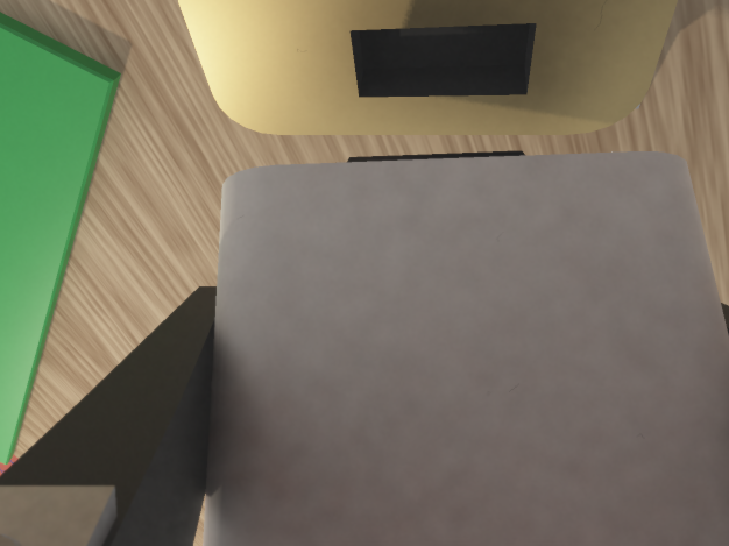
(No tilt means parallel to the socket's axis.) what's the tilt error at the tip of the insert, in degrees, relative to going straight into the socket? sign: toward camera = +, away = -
+18.7°
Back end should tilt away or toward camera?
toward
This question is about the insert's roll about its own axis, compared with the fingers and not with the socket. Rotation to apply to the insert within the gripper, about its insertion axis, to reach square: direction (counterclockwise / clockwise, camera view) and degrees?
clockwise, 5.3°
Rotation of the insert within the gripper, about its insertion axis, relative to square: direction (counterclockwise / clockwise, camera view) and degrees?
counterclockwise, 5.3°
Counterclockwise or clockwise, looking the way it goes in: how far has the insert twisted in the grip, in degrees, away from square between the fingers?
counterclockwise, 5.3 degrees
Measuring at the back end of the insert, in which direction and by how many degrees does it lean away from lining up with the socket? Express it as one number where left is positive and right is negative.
-6.9°
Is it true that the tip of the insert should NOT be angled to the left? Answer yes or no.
yes
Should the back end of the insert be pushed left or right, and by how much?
Left, 6.9°
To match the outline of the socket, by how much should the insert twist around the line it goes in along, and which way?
Anticlockwise, 5.8°.
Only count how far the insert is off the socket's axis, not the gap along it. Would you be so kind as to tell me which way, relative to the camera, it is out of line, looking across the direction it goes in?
Away from the camera
